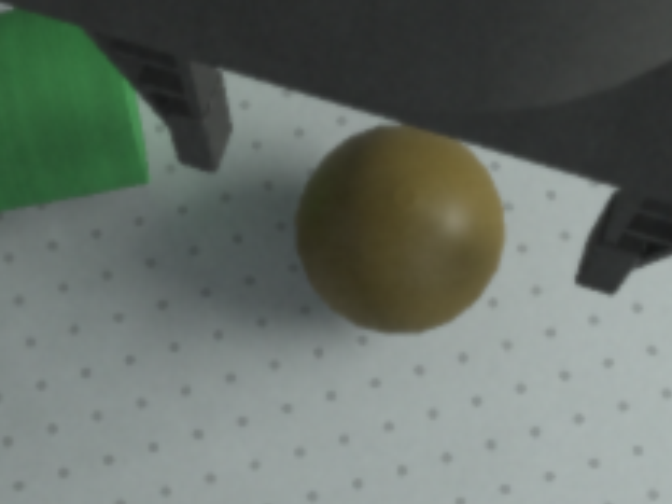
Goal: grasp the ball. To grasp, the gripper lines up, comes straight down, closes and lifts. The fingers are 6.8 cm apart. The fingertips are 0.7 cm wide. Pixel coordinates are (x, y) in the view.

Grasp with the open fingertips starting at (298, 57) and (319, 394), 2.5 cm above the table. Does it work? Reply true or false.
false
